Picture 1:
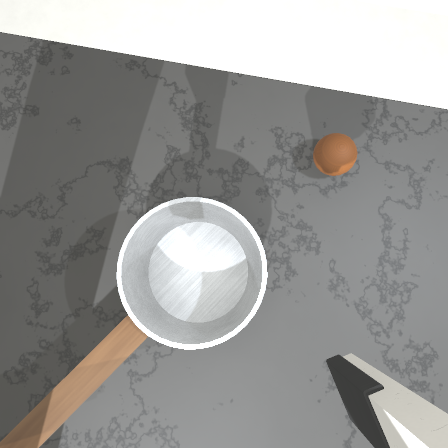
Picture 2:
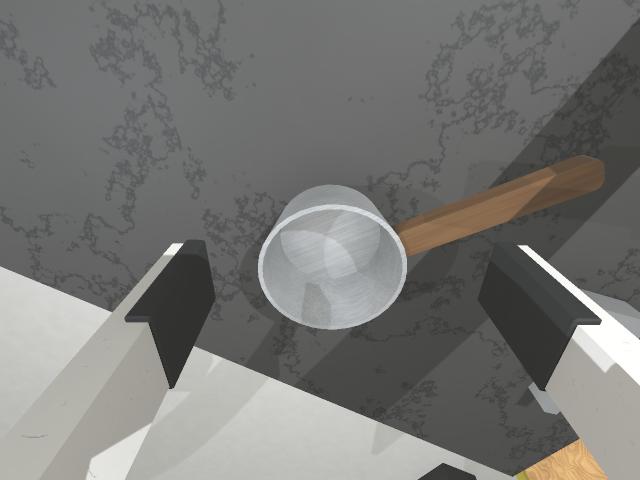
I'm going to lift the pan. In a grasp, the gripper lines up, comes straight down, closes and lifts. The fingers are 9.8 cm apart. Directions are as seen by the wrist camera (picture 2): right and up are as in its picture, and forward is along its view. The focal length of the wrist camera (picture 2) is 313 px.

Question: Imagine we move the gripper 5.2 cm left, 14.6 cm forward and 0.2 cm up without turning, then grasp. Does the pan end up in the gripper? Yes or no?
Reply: Yes

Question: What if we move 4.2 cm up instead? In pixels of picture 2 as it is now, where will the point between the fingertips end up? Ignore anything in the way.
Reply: (348, 154)

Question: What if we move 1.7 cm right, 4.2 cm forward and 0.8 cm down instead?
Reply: (374, 278)

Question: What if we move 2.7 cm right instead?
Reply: (422, 271)

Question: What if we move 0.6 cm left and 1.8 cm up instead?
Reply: (332, 222)

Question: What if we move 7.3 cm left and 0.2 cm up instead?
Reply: (145, 266)

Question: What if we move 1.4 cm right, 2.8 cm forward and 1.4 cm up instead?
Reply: (373, 234)

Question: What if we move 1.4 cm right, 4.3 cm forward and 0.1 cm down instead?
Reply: (369, 265)

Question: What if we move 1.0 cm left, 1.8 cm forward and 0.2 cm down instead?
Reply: (321, 272)
